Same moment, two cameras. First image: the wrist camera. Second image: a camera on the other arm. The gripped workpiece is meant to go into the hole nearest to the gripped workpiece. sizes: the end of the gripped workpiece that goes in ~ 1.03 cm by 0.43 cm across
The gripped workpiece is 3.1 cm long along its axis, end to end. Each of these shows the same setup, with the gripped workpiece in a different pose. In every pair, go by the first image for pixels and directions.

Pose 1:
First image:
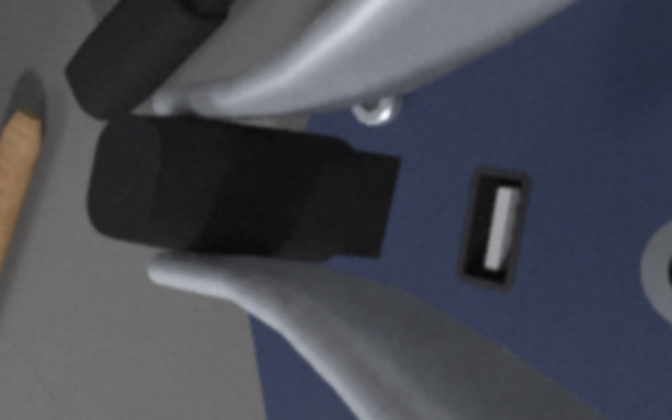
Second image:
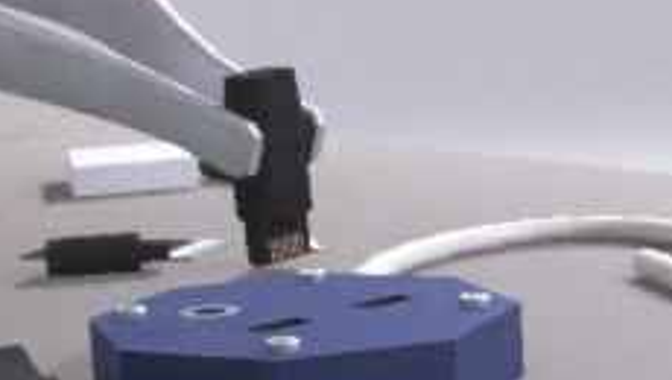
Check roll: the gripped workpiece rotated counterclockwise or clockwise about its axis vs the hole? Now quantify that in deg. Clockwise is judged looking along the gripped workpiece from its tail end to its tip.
0°
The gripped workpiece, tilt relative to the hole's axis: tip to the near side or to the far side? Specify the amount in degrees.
0°
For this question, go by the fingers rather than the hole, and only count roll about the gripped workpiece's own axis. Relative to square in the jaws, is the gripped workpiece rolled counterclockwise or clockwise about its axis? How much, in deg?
Clockwise, 9°
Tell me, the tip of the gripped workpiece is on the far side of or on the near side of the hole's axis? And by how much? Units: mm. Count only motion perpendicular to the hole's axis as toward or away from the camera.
Far side, 3 mm

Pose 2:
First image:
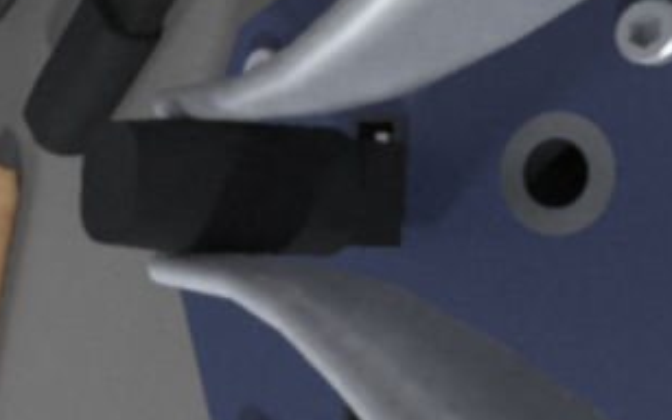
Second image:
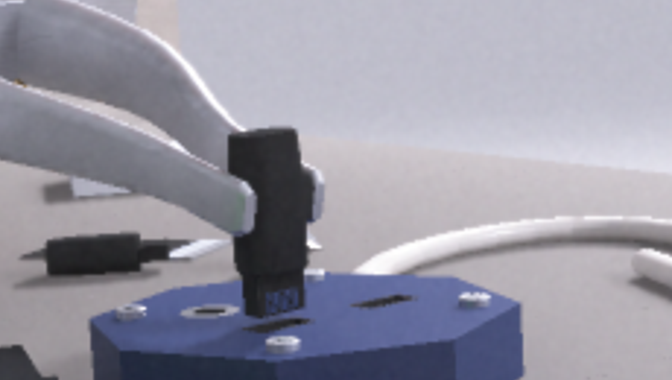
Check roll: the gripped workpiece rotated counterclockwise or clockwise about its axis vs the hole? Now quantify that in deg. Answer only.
0°
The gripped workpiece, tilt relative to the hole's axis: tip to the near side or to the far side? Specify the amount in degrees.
Near side, 1°
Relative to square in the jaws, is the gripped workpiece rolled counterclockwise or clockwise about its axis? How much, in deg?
0°
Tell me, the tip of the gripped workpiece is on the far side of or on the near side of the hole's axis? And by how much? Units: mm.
Near side, 3 mm
